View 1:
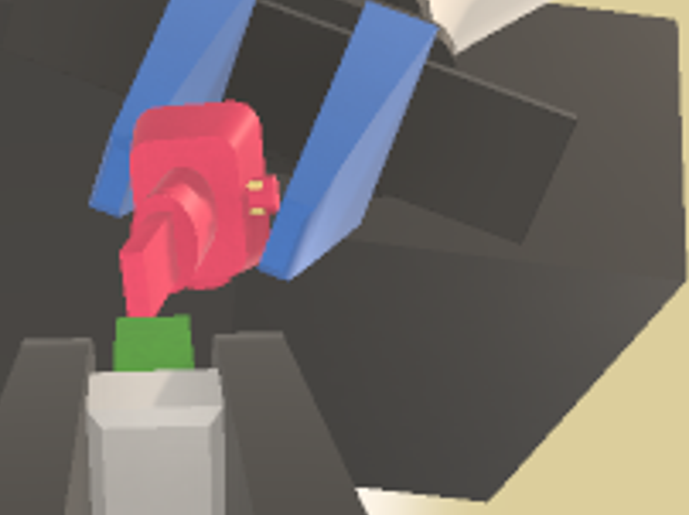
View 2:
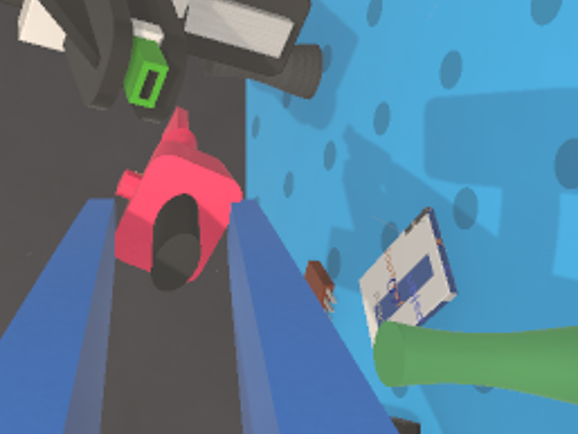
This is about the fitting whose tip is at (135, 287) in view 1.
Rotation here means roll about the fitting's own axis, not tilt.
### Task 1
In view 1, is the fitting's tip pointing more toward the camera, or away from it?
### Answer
Toward
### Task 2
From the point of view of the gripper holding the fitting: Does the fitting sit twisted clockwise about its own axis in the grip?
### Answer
Yes
